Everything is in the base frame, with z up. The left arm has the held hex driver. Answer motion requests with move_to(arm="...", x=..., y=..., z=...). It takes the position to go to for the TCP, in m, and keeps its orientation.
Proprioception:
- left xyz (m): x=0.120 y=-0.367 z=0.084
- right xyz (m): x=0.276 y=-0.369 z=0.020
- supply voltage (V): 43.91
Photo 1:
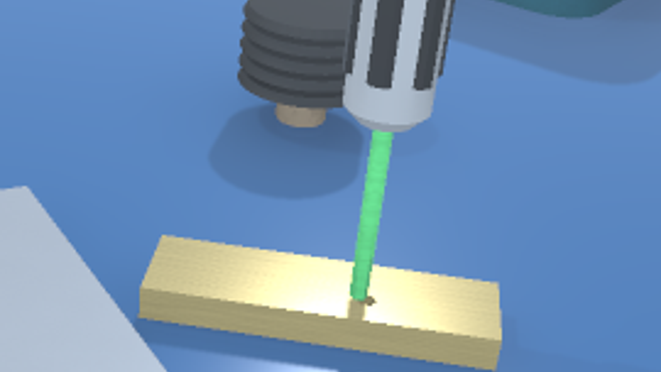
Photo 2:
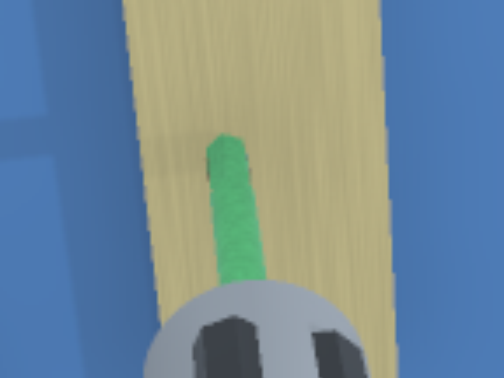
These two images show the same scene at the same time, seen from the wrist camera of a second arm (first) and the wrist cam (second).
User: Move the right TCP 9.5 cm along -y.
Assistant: move_to(arm="right", x=0.276, y=-0.464, z=0.020)
